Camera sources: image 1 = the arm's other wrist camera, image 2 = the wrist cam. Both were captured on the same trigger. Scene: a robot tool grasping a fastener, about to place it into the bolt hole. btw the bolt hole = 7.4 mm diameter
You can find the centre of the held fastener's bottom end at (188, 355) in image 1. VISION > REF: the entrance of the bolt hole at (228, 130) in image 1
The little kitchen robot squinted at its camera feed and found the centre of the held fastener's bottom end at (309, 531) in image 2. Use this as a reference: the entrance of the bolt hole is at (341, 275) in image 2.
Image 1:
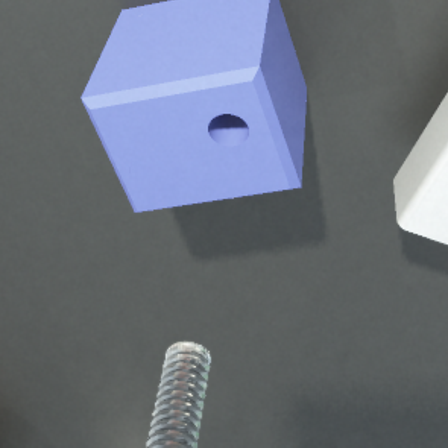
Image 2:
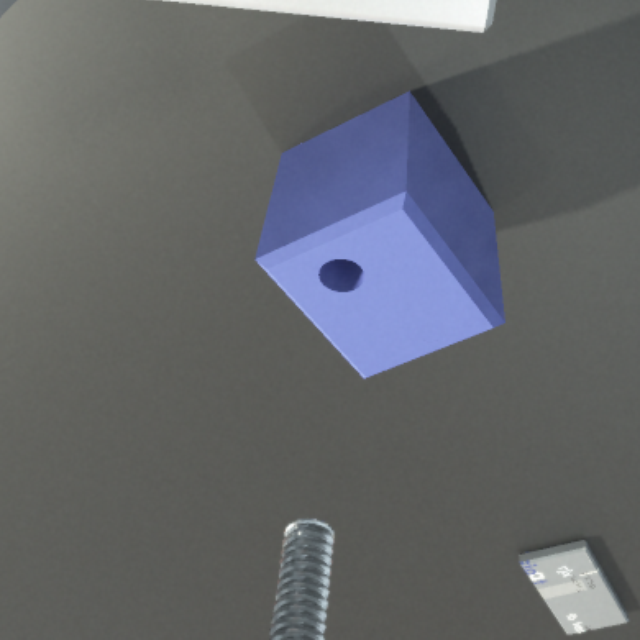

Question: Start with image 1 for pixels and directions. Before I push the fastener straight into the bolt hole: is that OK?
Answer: Yes. It's lined up and straight, so push it straight in.
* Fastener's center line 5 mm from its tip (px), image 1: (181, 394)
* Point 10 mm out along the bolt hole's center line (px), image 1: (220, 172)
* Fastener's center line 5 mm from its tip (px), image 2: (304, 576)
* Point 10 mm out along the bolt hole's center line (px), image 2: (335, 324)
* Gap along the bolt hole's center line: 41 mm
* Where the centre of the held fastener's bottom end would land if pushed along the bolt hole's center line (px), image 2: (341, 274)
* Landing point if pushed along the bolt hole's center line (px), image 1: (230, 130)

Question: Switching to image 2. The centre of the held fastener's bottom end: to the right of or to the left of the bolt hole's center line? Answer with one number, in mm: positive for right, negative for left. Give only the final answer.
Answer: 0

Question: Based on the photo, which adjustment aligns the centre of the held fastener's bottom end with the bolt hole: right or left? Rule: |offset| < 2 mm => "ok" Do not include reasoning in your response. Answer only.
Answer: ok
